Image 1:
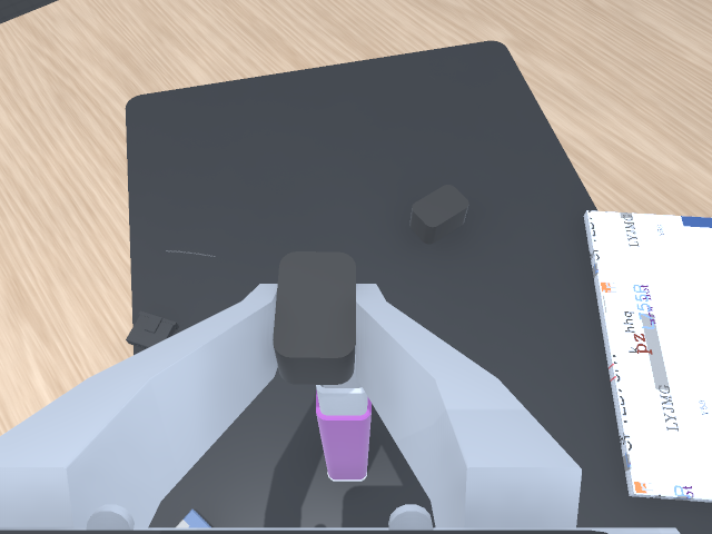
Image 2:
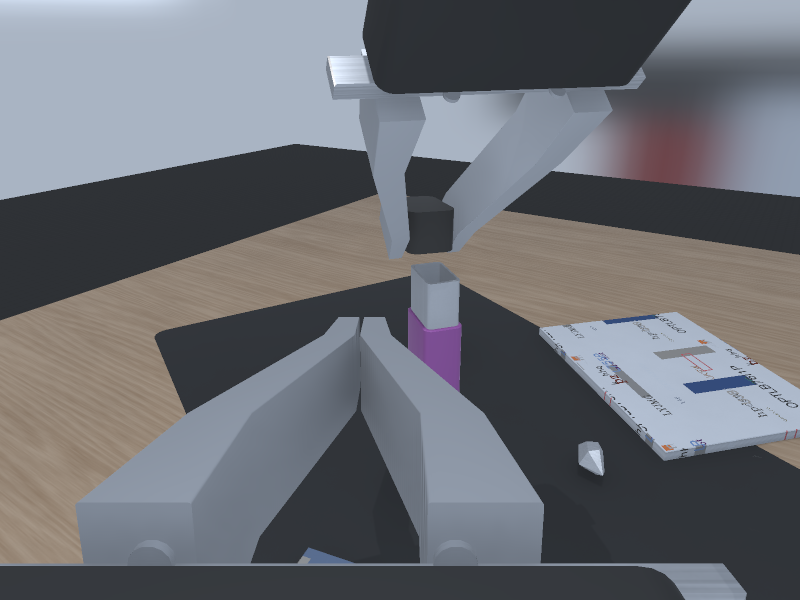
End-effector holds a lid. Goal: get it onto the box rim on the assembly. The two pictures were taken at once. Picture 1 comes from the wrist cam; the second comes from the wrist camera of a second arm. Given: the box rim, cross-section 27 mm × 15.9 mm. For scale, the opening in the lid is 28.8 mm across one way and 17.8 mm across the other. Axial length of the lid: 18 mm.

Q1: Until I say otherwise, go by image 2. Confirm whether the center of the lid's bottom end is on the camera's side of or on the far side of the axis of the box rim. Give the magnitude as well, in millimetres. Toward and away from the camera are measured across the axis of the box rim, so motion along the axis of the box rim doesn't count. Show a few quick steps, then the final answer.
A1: Image 2: bottom at [420, 243], box rim at [434, 272]
Image 1: bottom at [318, 332], box rim at [342, 351]
Let g be the gap along the axis, d the offset away from image 2's camera, and s the offset to the right in image 2
s ≈ -6.4 mm
In image 2 it looks 13.1 mm out along the axis: 0.93 g + 0.36 d = 13.1
In image 1 it looks 5.9 mm out along the axis: 0.39 g + 0.85 d - 0.36 s = 5.9
Solving: g = 15.1 mm, d = -2.7 mm
Final answer: camera's side, 2.7 mm
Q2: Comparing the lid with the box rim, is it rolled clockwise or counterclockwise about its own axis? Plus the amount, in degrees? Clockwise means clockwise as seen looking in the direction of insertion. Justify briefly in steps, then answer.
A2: Across its bottom, its midline runs from [398, 245] to [442, 241]
Matched to the box rim, that would run from [398, 245] to [442, 241]
So it's rolled about 0°
Final answer: 0 degrees
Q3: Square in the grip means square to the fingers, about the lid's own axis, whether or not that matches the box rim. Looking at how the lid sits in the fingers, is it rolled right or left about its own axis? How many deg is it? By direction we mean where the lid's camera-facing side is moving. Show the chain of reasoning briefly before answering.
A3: Across its bottom, its midline runs from [398, 245] to [442, 241]
Square in the fingers, that would run from [398, 245] to [442, 241]
So it's rolled about 0°
Final answer: 0 degrees
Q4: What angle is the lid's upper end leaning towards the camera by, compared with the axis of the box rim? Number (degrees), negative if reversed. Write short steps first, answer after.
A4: If it were straight, the lid would be seen about 72° from end-on
It's seen about 74° from end-on
Its upper end leans 74 - 72 = 2° away from the camera, so its bottom points towards the camera
Final answer: -2
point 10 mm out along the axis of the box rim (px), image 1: [342, 338]
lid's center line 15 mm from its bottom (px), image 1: [316, 307]
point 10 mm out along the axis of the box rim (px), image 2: [434, 252]
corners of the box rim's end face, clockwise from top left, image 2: [409, 265], [440, 261], [461, 280], [428, 284]
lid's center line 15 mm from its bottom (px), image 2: [421, 210]
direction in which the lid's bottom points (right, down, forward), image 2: [-0.01, 0.93, 0.36]
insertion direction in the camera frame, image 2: [0.01, 0.92, 0.40]
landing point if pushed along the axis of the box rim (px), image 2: [420, 274]
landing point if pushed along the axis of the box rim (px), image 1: [320, 352]
